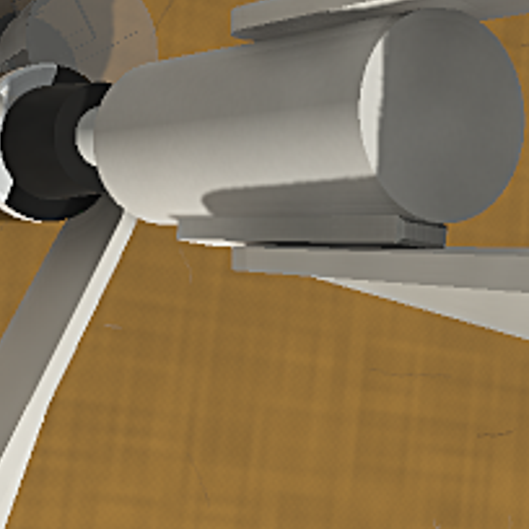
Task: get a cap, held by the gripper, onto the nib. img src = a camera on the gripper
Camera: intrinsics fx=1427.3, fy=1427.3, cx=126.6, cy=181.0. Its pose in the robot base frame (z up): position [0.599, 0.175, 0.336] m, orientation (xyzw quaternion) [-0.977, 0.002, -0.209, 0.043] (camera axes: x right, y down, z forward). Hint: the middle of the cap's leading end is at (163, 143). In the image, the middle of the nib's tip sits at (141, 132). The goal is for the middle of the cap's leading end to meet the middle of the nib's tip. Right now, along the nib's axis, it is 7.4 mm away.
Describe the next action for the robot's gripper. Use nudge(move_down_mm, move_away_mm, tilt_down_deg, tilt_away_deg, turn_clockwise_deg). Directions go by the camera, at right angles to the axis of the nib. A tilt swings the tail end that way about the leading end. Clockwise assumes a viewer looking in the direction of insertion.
nudge(-1.5, 1.4, 0, 0, 0)
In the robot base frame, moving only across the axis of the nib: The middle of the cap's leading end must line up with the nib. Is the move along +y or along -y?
+y
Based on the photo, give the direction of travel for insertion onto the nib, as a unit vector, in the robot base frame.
[-0.09, 0.06, -0.99]
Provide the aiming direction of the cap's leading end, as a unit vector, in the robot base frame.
[-0.09, 0.06, -0.99]
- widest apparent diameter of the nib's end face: 38 px
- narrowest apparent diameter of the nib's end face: 33 px
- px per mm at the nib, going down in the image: 8.0
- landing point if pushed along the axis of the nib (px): (132, 145)
